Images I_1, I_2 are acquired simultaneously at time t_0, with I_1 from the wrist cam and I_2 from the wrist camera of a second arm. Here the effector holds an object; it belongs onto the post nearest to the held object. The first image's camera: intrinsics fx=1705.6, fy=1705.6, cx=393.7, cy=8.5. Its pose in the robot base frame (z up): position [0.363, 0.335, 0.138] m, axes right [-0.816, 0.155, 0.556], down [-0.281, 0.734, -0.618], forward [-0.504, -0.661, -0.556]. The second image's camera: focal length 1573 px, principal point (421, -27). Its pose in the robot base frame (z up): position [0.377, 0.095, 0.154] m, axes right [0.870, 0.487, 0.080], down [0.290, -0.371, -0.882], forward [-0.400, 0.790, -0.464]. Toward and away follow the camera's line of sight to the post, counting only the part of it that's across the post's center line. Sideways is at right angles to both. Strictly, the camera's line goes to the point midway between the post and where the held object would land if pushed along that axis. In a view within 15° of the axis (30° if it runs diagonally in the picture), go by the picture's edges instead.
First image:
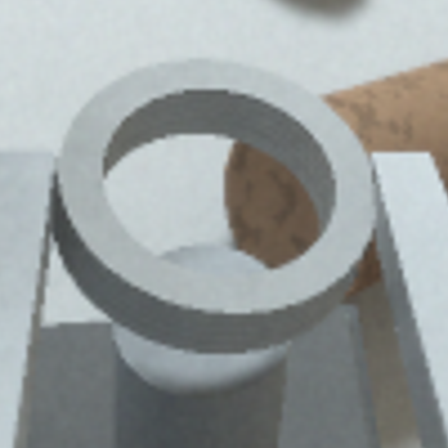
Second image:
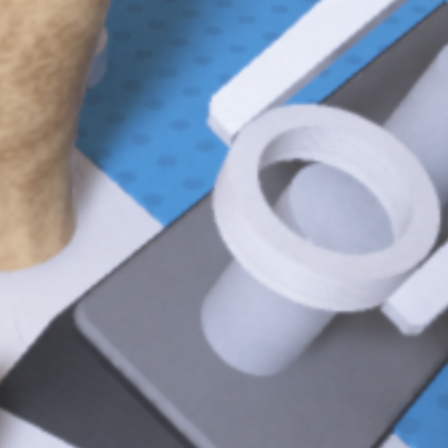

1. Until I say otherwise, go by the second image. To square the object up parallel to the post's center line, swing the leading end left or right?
left
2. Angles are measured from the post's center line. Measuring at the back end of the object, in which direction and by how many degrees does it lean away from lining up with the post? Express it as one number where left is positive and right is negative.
+7°
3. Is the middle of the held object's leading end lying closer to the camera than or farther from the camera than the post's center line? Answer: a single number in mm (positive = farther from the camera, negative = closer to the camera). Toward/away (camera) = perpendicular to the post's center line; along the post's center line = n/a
-8
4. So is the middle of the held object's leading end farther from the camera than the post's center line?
no
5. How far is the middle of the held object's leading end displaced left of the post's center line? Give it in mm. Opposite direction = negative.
2
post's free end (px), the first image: (203, 318)
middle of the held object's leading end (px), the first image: (209, 222)
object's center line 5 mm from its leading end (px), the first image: (217, 190)
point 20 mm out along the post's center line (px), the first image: (211, 188)
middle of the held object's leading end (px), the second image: (318, 220)
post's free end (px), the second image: (344, 211)
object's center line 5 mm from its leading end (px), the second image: (331, 196)
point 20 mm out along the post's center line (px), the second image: (412, 126)
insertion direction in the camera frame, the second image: [-0.48, 0.65, 0.60]
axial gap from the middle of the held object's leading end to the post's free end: 4 mm
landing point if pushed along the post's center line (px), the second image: (306, 236)
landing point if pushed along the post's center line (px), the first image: (207, 245)
